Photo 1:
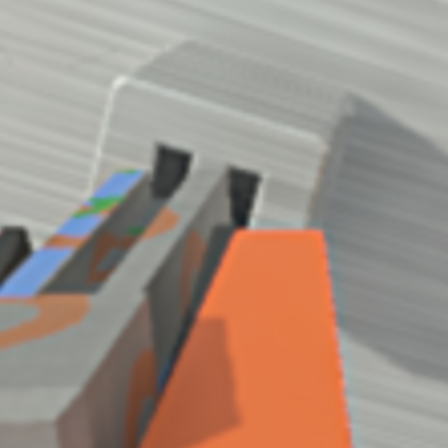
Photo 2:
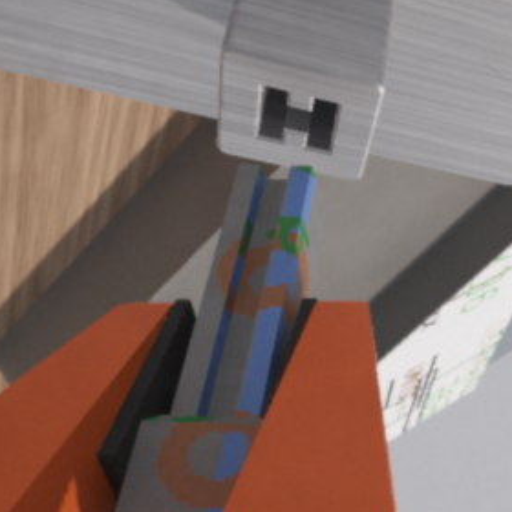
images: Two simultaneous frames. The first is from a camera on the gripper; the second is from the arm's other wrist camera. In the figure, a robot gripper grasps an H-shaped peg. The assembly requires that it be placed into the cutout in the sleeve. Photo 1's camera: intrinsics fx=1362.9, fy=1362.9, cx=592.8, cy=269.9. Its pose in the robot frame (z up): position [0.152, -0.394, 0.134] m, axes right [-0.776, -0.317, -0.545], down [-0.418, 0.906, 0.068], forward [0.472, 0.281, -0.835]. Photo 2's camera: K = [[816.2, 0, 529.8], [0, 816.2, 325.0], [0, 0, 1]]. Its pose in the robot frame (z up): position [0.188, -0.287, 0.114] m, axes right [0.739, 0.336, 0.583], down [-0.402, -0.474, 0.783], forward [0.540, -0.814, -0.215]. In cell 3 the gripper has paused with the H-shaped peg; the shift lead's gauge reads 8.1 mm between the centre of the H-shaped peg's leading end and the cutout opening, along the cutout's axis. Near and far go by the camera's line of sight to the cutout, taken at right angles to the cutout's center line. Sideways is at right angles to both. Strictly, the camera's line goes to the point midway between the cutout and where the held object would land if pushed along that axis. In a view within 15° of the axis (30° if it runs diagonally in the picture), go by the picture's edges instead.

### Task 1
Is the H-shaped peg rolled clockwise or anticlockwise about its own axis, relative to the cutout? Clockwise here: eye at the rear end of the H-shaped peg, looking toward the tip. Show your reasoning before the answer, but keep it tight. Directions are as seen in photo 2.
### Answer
Across its tip, its midline runs from (249, 186) to (319, 188)
Matched to the cutout, that would run from (248, 179) to (320, 196)
So it's rolled about 19° anticlockwise
Final answer: anticlockwise

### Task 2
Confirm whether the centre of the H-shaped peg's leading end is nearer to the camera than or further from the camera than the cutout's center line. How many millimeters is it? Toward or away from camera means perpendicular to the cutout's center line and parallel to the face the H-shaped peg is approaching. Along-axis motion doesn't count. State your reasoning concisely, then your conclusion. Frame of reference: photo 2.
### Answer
Photo 2: tip at (284, 187), cutout at (297, 122)
Photo 1: tip at (177, 220), cutout at (197, 209)
Let g be the gap along the axis, d the offset away from photo 2's camera, and s the offset to the right in photo 2
s ≈ 0.0 mm
In photo 2 it looks 7.1 mm out along the axis: 0.74 g + 0.67 d = 7.1
In photo 1 it looks 1.5 mm out along the axis: 0.35 g - 0.87 d + 0.35 s = 1.5
Solving: g = 8.2 mm, d = 1.6 mm
Final answer: further, 1.6 mm

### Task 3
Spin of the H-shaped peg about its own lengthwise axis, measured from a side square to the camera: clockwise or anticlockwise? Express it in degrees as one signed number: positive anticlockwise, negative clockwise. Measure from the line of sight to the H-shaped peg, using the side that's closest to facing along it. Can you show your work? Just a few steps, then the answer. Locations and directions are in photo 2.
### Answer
Across its tip, its midline runs from (249, 186) to (319, 188)
Square to the camera, that would run from (248, 178) to (319, 197)
So it's rolled about 21° anticlockwise
Final answer: 21

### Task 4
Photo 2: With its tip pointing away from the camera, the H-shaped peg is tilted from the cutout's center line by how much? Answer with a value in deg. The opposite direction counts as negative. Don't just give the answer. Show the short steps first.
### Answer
Tip at (284, 187)
30 mm back along its center line: (224, 448)
If it were straight, that would be at (234, 451)
The difference has a component of 0.8 px nearer to the camera
At about 3.97 px/mm, that's 0.8 / 3.97 = 0.2 mm
Its rear end leans asin(0.2 / 30) = 0° that way
Final answer: 0
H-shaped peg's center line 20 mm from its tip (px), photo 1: (102, 323)
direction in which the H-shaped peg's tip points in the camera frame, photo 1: [-0.08, -0.33, 0.94]
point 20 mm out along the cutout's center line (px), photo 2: (268, 272)
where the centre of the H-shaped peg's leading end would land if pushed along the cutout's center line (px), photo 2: (295, 131)
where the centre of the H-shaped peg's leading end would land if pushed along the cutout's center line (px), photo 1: (202, 191)
